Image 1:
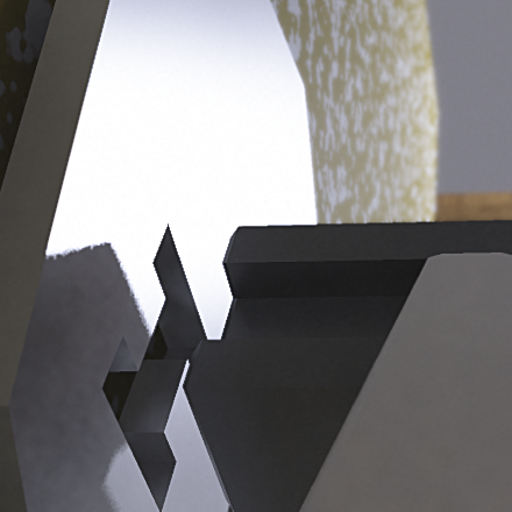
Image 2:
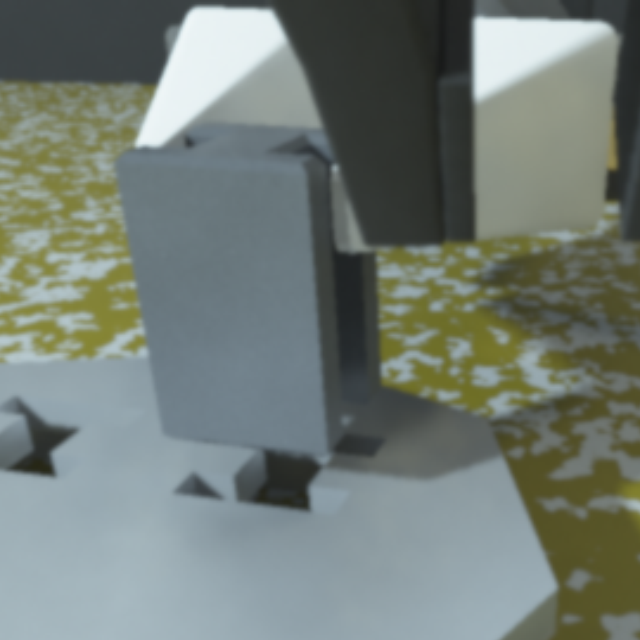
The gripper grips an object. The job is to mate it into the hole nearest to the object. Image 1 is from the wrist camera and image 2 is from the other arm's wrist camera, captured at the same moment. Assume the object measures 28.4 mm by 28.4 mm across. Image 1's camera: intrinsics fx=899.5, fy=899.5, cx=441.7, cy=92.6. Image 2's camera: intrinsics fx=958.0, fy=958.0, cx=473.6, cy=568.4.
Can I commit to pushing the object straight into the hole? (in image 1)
Yes. It's lined up and straight, so push it straight in.
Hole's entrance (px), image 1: (164, 364)
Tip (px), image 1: (228, 365)
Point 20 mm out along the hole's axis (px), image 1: (299, 363)
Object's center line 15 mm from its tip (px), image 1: (330, 364)
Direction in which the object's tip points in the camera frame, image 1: [-1.00, 0.03, 0.07]
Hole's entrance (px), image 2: (284, 464)
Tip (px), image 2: (279, 415)
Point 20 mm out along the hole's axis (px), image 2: (273, 357)
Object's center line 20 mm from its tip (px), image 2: (267, 301)
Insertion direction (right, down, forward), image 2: [-0.01, 0.83, 0.56]
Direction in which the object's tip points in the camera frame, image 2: [-0.02, 0.83, 0.56]
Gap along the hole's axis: 9.4 mm
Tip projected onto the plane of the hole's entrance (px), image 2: (284, 463)
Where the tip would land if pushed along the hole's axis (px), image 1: (164, 366)

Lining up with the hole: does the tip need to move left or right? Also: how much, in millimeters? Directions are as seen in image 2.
0.1 mm right
